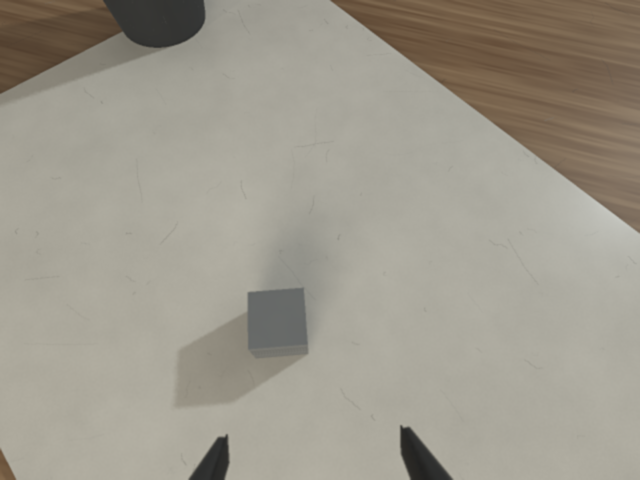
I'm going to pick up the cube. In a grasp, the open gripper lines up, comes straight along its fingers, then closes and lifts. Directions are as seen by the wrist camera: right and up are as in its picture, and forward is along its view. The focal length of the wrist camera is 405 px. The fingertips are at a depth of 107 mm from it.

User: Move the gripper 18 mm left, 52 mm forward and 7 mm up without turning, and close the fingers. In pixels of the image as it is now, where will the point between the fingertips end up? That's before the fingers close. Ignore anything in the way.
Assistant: (270, 359)

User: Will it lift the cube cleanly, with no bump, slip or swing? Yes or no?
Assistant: No

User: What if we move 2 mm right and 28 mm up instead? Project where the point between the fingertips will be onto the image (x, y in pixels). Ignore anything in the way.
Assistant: (322, 336)

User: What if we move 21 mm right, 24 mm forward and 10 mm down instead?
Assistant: (380, 438)

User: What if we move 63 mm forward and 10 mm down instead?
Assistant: (316, 393)

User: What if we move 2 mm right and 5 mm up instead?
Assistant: (324, 426)
